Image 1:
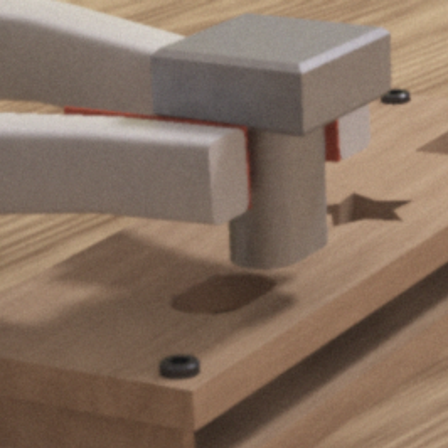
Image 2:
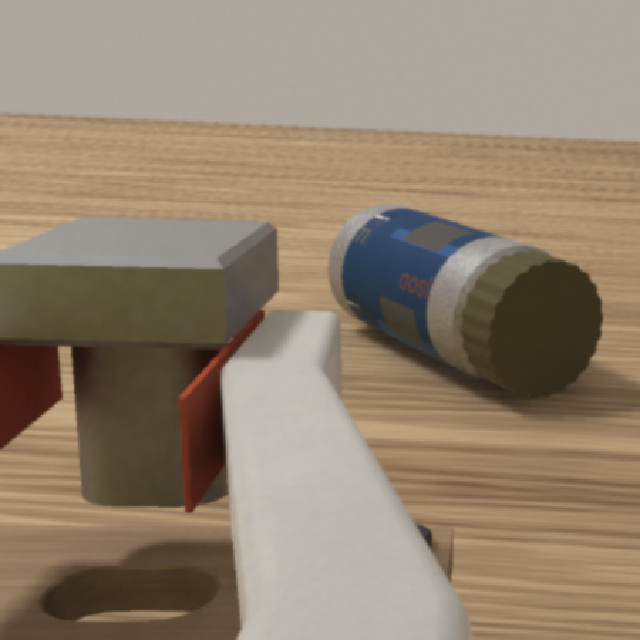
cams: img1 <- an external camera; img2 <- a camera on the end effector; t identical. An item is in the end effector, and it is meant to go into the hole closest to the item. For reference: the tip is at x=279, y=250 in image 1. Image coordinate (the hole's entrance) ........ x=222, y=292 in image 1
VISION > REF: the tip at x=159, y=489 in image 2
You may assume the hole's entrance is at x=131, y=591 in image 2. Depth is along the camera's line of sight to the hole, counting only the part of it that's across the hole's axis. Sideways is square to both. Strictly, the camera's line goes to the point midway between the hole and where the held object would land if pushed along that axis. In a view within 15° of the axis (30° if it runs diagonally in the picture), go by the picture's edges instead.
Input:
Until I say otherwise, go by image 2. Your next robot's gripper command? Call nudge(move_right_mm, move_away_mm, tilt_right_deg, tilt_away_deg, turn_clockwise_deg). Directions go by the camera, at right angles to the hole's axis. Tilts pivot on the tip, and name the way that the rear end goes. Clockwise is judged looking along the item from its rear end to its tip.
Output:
nudge(-4.0, -10.3, 0, -1, -1)

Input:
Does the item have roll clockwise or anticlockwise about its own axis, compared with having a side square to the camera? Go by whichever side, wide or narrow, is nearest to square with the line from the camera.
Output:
clockwise

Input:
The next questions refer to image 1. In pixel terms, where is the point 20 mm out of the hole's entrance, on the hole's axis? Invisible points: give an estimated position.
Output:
x=215, y=169

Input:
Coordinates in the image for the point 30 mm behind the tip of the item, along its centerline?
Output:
x=272, y=58

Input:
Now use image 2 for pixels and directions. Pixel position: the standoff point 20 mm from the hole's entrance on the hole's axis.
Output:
x=120, y=436

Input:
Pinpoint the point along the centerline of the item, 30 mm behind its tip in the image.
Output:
x=145, y=260

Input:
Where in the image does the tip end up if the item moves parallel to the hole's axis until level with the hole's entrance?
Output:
x=163, y=549

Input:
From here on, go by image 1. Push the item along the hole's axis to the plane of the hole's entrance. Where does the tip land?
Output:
x=281, y=302
